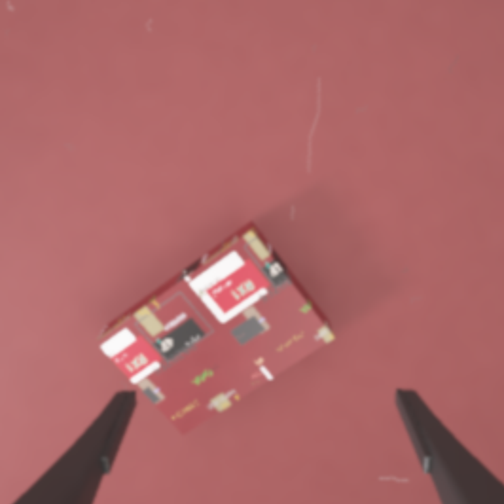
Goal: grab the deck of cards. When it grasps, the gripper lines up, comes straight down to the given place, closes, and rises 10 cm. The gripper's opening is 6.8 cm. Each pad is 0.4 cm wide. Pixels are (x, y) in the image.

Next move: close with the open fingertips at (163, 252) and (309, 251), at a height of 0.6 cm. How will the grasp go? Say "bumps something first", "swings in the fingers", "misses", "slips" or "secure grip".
slips
